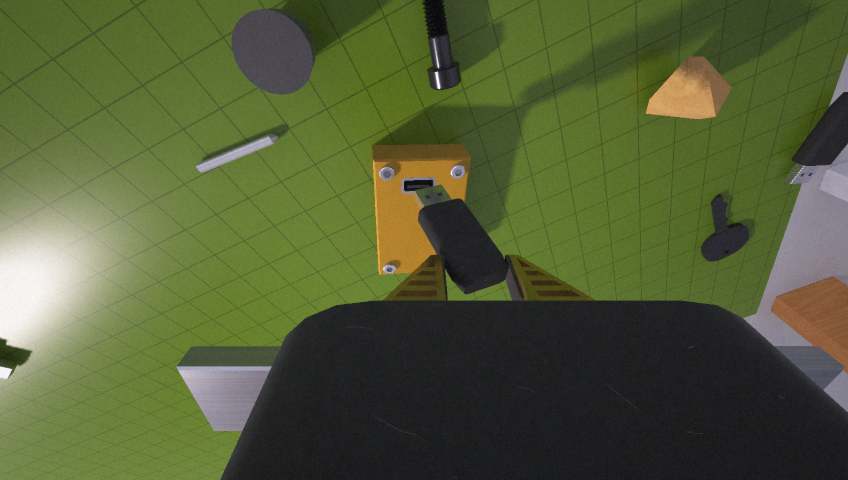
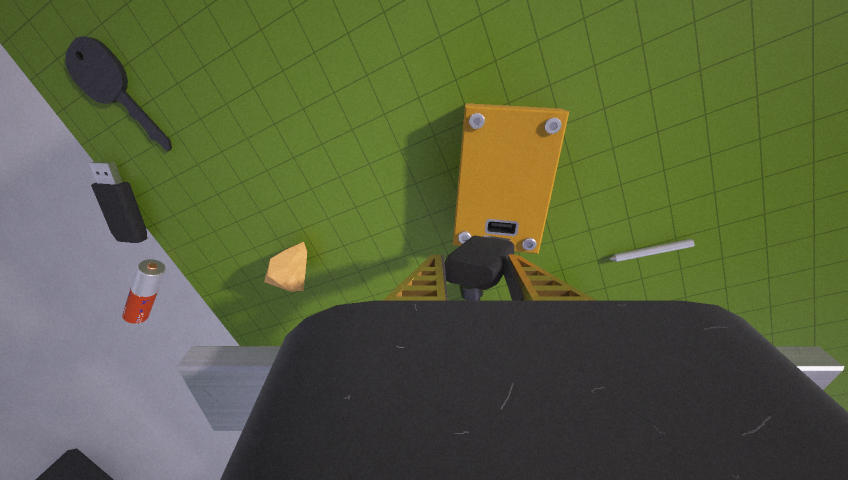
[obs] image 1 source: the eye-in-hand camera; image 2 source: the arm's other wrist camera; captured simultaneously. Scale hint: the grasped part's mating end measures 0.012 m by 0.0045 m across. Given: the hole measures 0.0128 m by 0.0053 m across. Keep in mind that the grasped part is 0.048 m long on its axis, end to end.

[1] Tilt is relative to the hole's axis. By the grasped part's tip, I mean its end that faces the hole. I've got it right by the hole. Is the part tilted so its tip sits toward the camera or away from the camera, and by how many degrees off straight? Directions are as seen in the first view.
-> Tip toward the camera, 15°

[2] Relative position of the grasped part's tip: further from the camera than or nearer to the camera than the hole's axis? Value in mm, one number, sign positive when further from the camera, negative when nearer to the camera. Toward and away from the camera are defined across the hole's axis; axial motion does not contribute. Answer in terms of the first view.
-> -2.0

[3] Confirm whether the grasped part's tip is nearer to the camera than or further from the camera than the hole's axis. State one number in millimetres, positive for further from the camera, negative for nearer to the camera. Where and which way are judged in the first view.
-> -2.0

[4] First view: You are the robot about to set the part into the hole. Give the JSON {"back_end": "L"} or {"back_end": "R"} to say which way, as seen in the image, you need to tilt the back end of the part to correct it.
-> {"back_end": "L"}

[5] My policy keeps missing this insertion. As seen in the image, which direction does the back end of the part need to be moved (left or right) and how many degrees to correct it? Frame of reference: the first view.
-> Left, 12 degrees

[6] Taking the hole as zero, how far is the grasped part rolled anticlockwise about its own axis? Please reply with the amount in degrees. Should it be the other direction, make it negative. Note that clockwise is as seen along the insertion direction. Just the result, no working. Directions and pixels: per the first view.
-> 2

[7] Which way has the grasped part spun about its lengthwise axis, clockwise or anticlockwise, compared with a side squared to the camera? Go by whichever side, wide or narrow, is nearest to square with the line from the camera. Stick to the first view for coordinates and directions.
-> clockwise

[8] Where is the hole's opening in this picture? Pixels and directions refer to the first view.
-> (418, 185)

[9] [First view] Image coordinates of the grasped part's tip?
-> (427, 191)

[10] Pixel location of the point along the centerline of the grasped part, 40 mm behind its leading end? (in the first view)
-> (475, 264)

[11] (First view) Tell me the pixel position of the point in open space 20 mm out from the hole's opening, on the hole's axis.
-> (425, 210)

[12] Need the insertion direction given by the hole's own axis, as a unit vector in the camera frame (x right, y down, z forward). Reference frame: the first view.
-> [-0.14, -0.61, 0.78]

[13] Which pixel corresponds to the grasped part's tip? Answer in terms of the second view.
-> (496, 241)

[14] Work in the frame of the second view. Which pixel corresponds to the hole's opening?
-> (501, 227)

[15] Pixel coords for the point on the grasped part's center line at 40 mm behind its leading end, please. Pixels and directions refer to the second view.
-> (473, 267)

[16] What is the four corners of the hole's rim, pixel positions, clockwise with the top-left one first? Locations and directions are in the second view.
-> (488, 221), (516, 223), (514, 234), (487, 231)

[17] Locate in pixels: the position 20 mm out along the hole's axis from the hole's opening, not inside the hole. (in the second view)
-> (504, 246)

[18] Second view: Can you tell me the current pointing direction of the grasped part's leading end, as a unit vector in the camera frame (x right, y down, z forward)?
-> [0.39, -0.22, 0.89]

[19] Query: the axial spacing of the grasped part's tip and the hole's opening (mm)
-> 10.1 mm

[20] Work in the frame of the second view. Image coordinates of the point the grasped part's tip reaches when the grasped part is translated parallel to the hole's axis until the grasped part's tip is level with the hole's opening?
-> (495, 232)

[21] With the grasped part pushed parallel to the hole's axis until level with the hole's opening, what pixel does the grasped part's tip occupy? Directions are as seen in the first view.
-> (424, 179)
